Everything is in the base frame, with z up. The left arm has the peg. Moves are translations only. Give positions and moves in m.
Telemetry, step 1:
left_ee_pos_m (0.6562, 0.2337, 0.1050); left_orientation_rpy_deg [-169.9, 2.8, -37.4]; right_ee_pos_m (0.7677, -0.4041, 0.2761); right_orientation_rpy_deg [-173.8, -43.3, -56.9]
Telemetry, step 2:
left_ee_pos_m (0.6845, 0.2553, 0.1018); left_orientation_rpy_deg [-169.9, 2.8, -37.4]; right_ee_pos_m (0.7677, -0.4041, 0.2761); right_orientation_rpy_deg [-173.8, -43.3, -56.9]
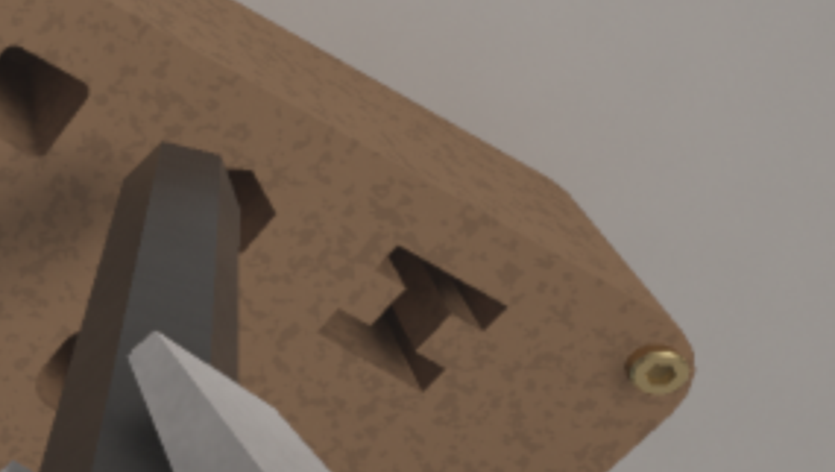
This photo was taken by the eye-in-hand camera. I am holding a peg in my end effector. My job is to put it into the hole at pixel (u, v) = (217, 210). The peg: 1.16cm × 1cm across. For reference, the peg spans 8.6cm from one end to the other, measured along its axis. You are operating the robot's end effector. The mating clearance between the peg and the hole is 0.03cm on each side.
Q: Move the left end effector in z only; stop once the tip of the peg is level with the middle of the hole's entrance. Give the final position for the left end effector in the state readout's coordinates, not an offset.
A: (0.6845, 0.2553, 0.0927)

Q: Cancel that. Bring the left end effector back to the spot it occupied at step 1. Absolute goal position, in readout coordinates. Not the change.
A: (0.6562, 0.2337, 0.1050)

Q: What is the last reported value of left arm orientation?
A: [-169.9, 2.8, -37.4]
